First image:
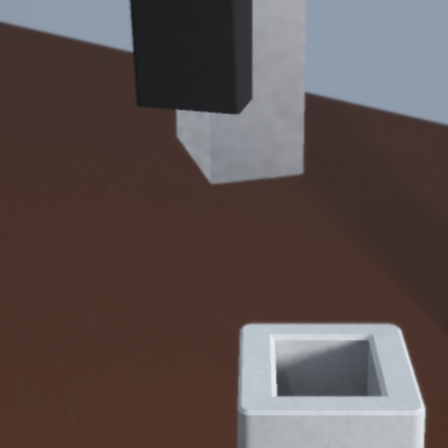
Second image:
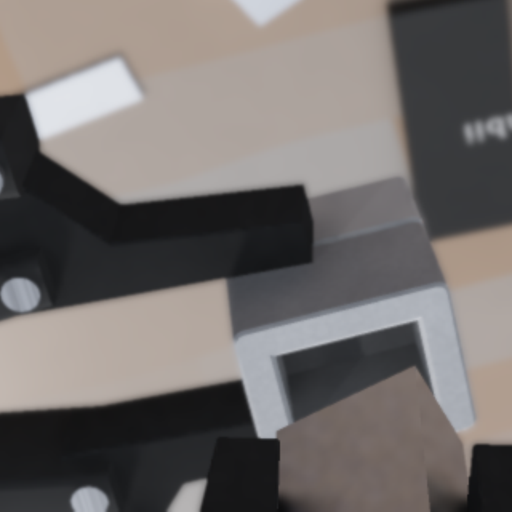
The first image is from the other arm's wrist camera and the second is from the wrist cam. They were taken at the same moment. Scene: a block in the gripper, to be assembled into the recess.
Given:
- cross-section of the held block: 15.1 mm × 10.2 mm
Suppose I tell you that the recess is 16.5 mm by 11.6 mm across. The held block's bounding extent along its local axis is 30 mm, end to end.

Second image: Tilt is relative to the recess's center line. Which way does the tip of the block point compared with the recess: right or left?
Right
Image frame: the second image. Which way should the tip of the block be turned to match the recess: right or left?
Left
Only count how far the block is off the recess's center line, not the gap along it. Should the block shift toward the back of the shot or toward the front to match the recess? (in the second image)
Toward the back
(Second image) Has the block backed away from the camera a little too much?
No
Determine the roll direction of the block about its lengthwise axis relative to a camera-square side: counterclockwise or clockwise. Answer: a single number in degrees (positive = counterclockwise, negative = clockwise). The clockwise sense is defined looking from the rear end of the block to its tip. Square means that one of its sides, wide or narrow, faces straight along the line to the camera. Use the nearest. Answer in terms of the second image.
26
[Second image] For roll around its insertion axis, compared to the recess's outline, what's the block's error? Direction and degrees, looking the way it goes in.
Counterclockwise 17°
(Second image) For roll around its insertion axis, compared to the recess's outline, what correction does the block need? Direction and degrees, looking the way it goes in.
Clockwise 17°
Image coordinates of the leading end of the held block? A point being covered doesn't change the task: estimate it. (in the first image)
(237,156)
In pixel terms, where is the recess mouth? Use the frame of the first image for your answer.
(325,363)
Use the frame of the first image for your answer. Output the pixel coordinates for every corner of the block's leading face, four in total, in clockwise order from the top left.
(177,138), (261,130), (303,175), (210,185)
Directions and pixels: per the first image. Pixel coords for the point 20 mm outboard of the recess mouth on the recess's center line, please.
(328,198)
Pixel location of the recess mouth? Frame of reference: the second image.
(357,383)
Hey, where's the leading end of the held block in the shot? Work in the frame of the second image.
(370,435)
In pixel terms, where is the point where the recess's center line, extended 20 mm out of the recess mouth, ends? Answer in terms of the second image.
(384,489)
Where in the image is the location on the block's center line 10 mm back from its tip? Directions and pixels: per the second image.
(373,501)
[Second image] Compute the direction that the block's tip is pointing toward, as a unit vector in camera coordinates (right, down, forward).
[-0.02, -0.39, 0.92]
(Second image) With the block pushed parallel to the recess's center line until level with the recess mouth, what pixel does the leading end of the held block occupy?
(338,307)
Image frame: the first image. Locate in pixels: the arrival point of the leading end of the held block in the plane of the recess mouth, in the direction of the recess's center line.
(238,364)
